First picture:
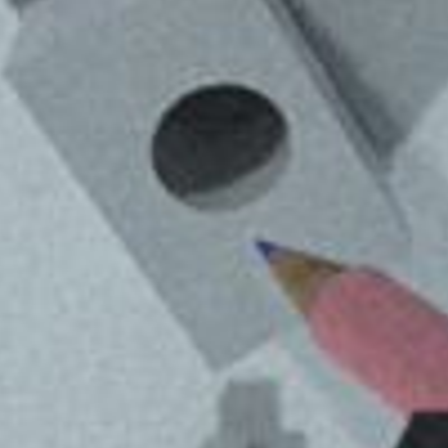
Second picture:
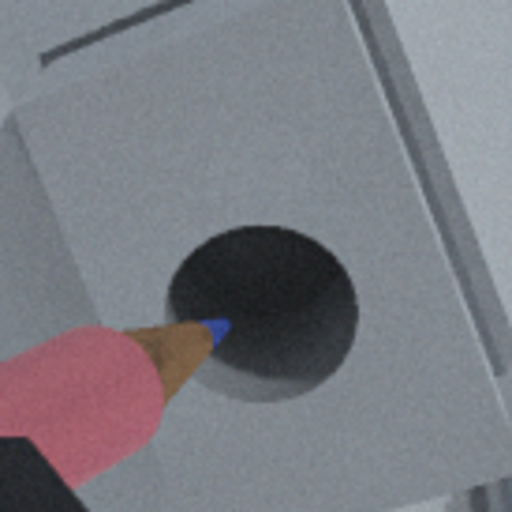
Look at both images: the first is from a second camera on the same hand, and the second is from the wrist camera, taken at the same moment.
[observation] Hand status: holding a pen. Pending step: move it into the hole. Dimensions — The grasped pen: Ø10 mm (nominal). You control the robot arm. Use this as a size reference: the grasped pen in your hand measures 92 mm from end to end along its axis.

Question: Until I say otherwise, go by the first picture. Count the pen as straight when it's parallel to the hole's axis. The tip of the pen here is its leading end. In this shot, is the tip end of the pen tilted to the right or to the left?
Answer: It's tilted to the left.

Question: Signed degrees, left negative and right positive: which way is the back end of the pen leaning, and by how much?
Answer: +21°

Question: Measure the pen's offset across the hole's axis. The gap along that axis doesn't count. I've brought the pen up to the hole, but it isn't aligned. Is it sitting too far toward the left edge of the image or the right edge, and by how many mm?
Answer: The right edge, 2.6 mm

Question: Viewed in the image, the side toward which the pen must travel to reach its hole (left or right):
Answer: Left

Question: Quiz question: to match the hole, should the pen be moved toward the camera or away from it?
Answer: Toward it

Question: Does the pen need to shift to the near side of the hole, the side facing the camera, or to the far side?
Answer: near
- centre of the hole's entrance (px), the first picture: (222, 148)
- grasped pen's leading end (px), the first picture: (258, 243)
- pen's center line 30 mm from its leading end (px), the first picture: (390, 339)
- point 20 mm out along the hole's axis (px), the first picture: (229, 207)
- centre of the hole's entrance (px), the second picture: (259, 315)
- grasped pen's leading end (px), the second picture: (224, 324)
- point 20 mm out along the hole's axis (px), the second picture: (255, 380)
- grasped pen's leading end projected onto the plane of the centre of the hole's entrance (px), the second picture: (231, 264)
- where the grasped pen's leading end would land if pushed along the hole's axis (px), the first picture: (248, 179)
